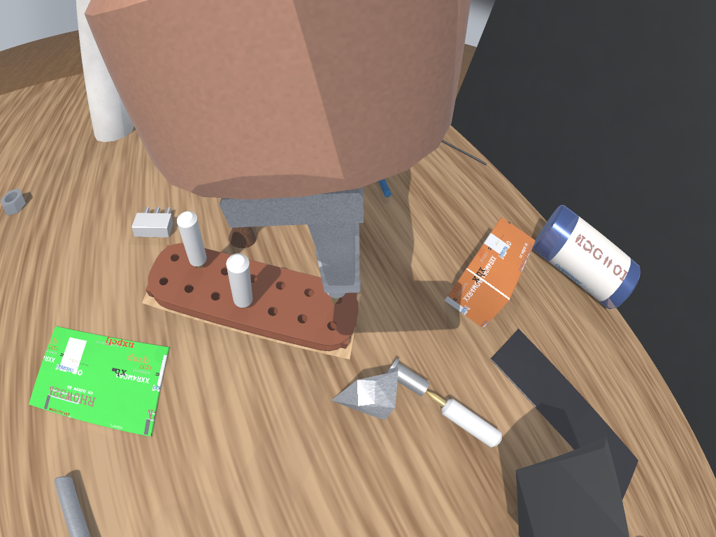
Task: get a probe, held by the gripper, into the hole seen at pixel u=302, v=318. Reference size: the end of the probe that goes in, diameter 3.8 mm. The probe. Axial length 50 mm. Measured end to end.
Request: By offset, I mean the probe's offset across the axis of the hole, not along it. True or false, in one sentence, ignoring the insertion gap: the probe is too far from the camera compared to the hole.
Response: True, it is too far from the camera.
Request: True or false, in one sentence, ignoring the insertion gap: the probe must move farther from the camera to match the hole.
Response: False, it must not move farther from the camera.
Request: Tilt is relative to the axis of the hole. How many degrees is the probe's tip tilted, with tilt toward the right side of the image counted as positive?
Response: 5°
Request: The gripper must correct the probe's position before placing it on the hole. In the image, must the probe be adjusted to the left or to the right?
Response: To the left
